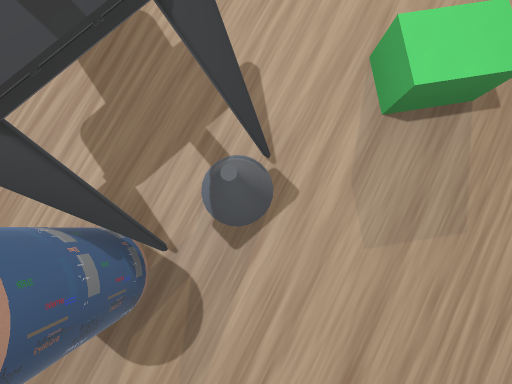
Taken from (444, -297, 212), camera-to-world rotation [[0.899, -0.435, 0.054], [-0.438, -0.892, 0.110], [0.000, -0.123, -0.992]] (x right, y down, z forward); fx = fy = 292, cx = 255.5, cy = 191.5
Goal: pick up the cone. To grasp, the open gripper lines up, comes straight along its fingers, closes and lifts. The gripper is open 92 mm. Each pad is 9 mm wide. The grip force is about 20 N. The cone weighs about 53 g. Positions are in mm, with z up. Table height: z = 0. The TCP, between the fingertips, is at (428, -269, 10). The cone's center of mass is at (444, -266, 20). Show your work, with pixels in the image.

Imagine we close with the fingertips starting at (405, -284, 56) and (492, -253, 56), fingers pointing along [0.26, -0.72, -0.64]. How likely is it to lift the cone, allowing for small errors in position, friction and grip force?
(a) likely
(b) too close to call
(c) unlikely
Open fingertips: (178, 238) and (298, 118)
Their height above the table: 56 mm
Way in: clear.
The fingers overlap it by 14 mm from their tips.
Width at the pads: 16 mm
Once gripped, the pads press on it about 20° from head-on.
Weight: about 53 g
Center of mass: (235, 186)
The pads can hold that.
Answer: a
